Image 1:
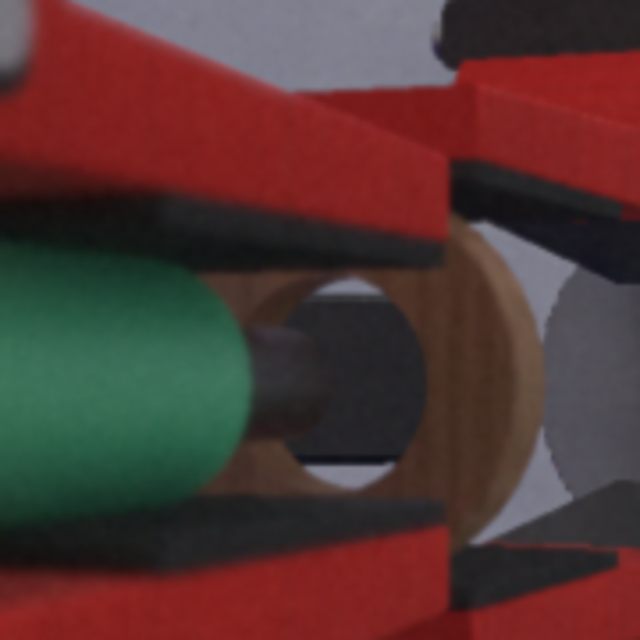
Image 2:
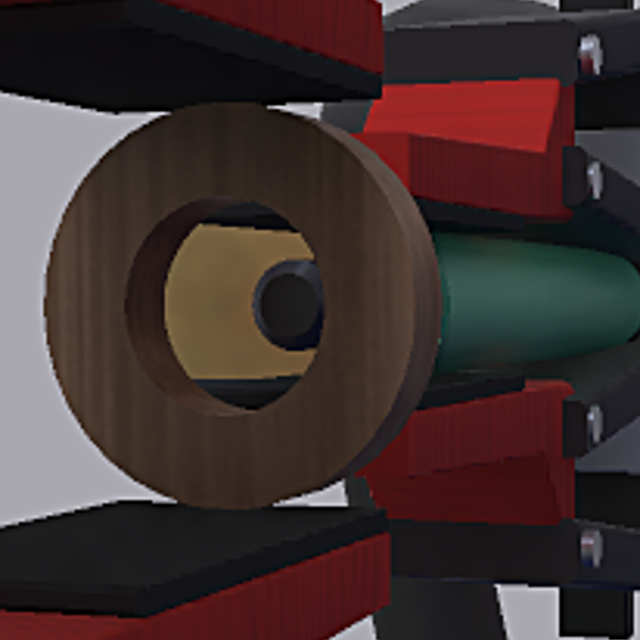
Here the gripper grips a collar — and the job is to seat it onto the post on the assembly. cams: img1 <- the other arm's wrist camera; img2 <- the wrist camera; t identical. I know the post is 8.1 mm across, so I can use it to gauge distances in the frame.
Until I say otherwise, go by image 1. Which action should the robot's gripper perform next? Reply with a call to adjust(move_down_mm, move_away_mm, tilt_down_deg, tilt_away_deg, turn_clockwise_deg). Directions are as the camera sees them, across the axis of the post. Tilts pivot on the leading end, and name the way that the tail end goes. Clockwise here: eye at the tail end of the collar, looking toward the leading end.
adjust(0.0, -2.0, 0, 0, 0)
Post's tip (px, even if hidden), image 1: x=289, y=383
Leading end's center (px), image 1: x=325, y=383
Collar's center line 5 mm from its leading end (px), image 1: x=351, y=383
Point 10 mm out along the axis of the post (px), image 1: x=344, y=383
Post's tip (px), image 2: x=288, y=305
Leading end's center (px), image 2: x=258, y=305
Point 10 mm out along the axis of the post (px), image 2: x=240, y=305
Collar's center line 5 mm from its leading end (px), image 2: x=232, y=306
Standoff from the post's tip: 10.8 mm
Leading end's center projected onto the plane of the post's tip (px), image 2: x=309, y=305
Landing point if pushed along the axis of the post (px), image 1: x=264, y=383

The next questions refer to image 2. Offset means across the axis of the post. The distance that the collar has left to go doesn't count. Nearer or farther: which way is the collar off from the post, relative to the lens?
Nearer

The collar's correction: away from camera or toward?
Away from the camera.

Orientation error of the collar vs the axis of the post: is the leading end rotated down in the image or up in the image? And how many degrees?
0 degrees
